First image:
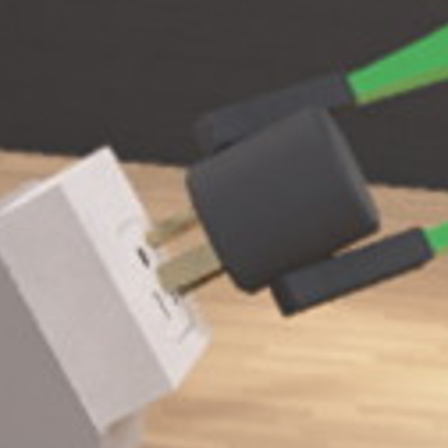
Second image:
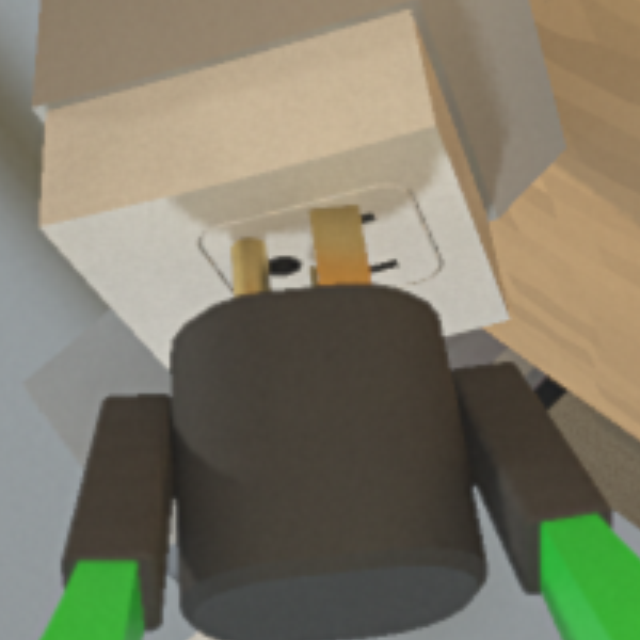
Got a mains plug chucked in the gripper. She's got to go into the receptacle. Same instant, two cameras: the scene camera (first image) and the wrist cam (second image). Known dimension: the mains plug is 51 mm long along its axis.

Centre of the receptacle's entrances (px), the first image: (155, 279)
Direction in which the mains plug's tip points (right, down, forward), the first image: [-0.89, 0.45, 0.11]
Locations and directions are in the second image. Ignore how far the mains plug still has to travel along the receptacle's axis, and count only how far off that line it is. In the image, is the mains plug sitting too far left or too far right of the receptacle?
Left
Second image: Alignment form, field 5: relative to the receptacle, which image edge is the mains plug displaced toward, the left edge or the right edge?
Left edge
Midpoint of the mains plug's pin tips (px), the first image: (157, 264)
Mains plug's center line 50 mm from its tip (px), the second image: (335, 605)
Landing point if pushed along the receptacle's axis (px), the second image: (293, 237)
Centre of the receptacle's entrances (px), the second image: (324, 256)
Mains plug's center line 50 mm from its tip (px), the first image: (348, 167)
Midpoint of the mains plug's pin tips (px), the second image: (293, 241)
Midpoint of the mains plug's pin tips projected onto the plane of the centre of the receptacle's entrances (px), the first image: (155, 265)
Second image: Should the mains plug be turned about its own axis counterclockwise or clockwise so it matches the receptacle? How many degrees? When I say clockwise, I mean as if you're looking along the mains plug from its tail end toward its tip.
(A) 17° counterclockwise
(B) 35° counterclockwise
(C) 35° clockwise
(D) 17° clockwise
A
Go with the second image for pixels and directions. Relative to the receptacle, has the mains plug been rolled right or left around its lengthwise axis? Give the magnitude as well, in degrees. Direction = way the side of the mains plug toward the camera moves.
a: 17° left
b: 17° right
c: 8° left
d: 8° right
b
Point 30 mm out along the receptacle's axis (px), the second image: (347, 461)
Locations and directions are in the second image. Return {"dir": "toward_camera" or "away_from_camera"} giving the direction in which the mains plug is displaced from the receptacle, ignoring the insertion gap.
{"dir": "toward_camera"}
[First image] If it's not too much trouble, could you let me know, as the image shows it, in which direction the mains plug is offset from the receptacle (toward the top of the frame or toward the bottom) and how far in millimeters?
Toward the top of the frame, 2.9 mm
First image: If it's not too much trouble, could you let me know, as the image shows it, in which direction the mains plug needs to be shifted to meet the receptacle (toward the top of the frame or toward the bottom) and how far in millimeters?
Toward the bottom of the frame, 2.9 mm
